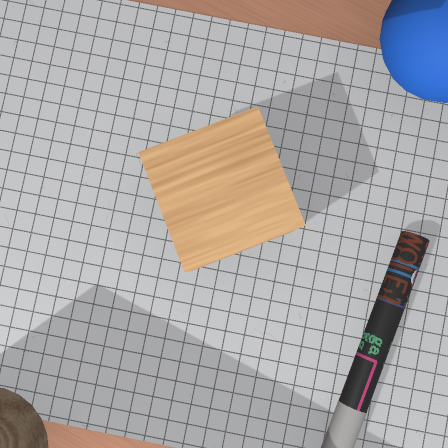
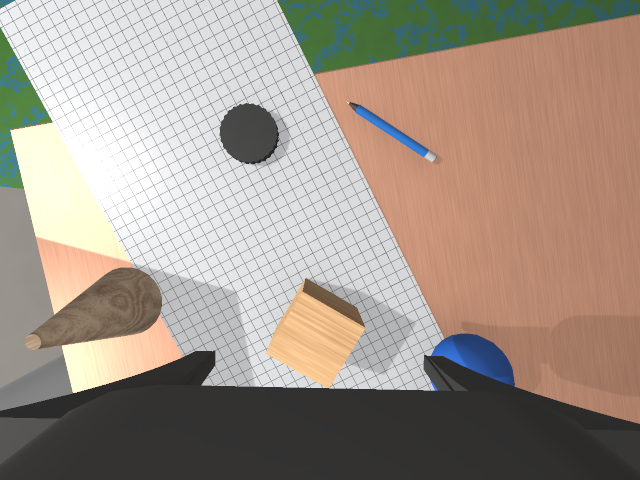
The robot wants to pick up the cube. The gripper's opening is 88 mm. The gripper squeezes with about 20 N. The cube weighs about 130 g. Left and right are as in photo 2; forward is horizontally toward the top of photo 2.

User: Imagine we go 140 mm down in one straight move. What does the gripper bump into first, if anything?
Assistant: Nothing
